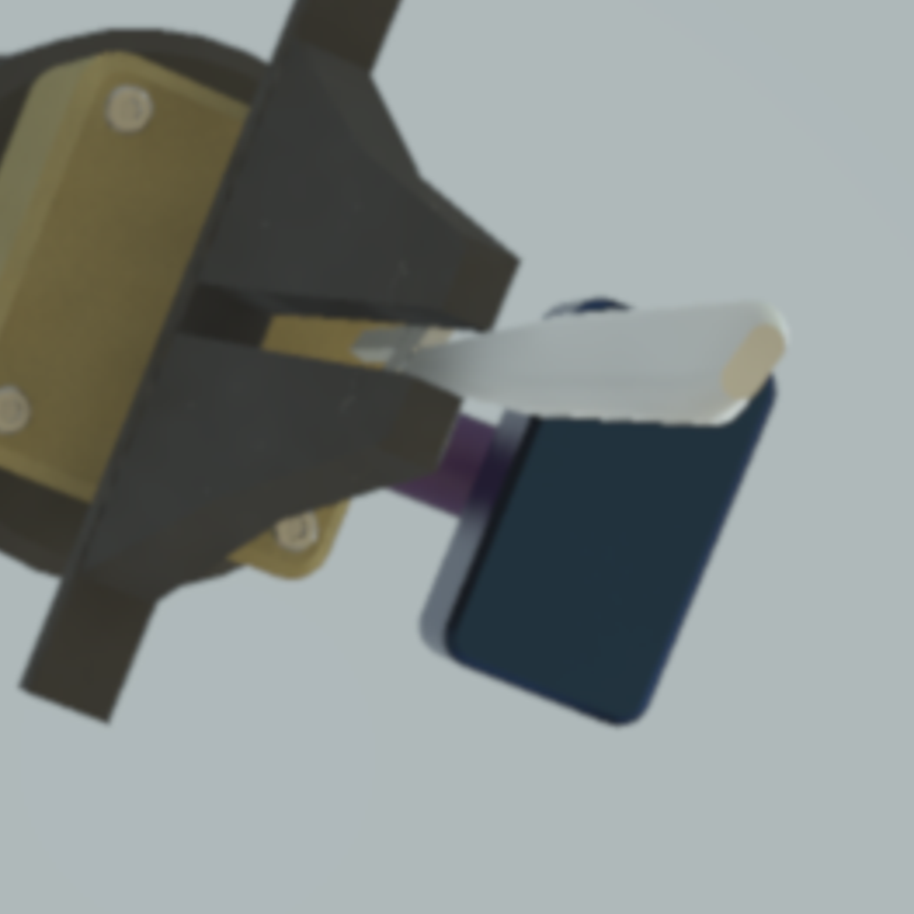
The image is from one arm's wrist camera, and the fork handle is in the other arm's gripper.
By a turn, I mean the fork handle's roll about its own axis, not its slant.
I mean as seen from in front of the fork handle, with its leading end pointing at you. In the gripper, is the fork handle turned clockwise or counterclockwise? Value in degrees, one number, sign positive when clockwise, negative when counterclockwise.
14.5
